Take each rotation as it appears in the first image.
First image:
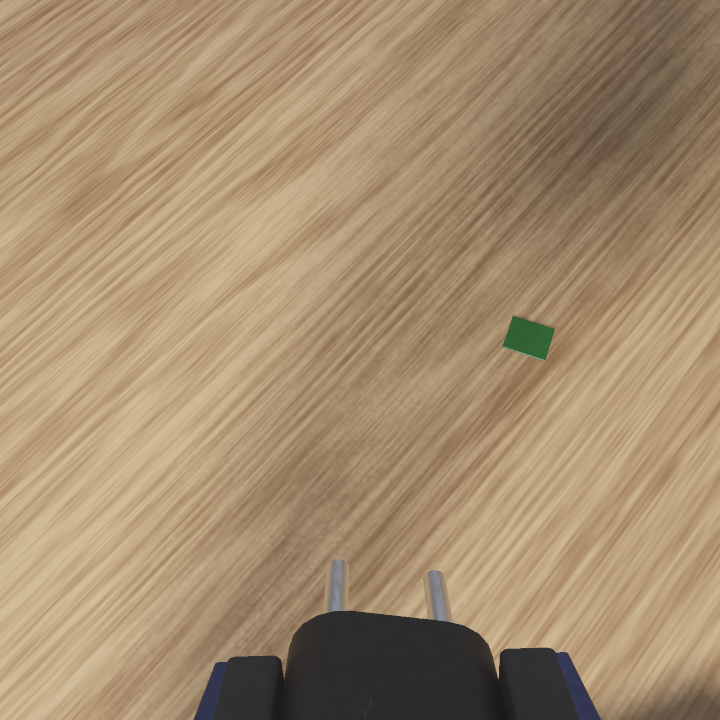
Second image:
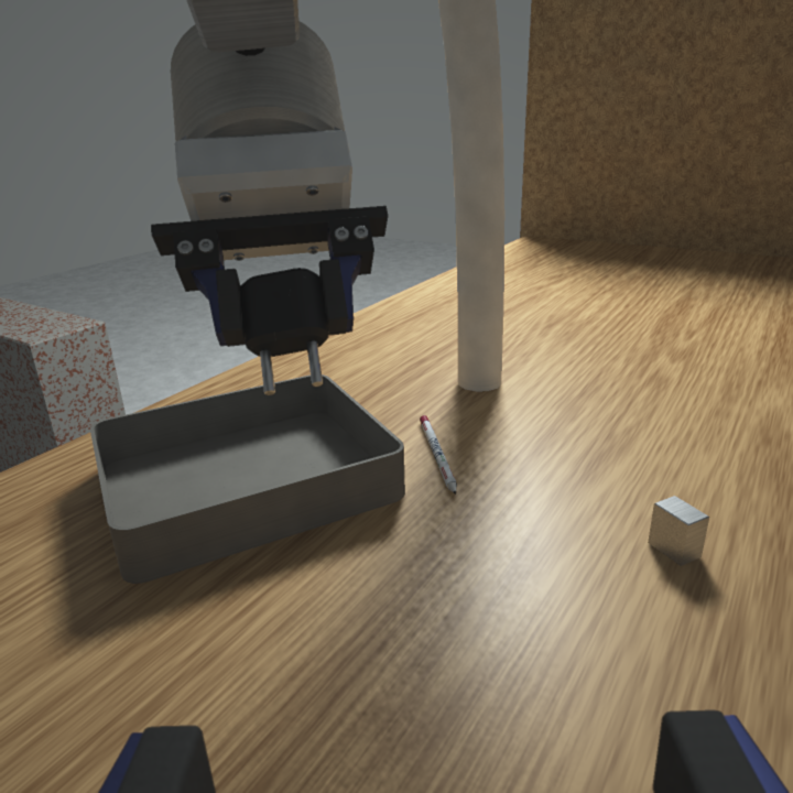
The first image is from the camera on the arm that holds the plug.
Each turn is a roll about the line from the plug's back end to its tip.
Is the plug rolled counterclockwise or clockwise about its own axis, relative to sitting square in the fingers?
clockwise
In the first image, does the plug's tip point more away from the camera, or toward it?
away
